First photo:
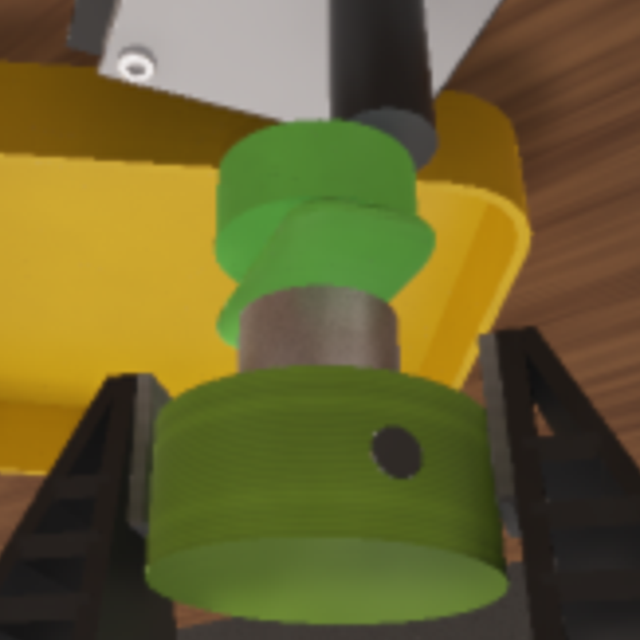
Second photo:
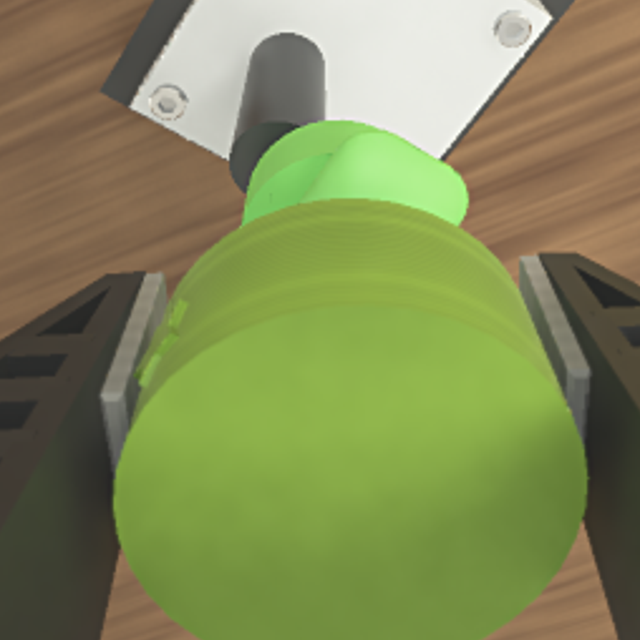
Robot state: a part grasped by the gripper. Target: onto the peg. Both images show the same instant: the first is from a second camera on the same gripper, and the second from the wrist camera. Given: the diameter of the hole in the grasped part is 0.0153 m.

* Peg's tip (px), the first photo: (383, 146)
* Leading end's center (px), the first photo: (314, 178)
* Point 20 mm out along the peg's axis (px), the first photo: (390, 267)
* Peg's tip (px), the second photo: (277, 164)
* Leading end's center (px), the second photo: (337, 202)
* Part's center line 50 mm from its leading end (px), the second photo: (352, 485)
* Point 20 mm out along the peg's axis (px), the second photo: (269, 246)
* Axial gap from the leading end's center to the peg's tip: 6 mm
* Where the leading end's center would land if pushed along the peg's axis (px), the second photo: (337, 179)
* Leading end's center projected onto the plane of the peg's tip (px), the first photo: (314, 142)
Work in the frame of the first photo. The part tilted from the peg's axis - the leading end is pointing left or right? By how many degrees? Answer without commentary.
0 degrees
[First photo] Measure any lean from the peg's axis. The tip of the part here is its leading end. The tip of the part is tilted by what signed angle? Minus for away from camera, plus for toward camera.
+6°
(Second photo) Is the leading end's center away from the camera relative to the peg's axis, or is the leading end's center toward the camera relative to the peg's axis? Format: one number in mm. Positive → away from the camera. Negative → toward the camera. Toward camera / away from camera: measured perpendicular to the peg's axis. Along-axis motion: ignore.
2
